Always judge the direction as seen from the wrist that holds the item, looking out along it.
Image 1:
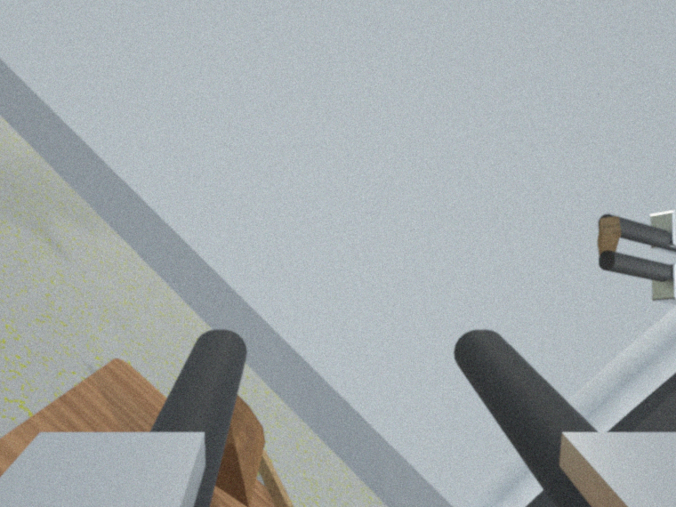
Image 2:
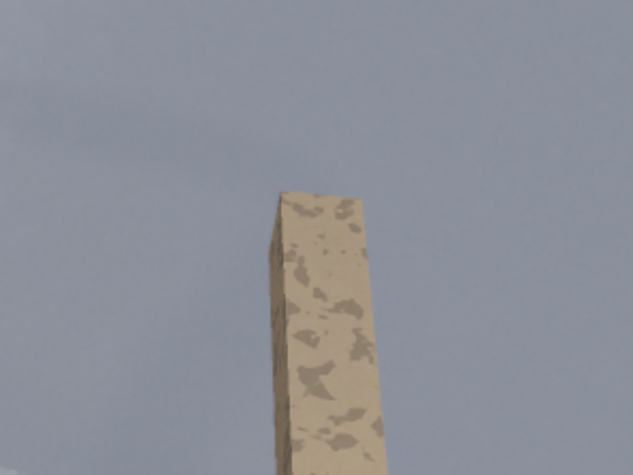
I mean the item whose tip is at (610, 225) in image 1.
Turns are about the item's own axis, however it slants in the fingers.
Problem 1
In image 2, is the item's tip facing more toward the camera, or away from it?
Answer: away

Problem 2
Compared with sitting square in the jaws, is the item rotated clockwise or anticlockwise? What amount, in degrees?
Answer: clockwise, 7°

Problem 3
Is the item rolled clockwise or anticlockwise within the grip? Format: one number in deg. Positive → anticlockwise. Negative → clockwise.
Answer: -7
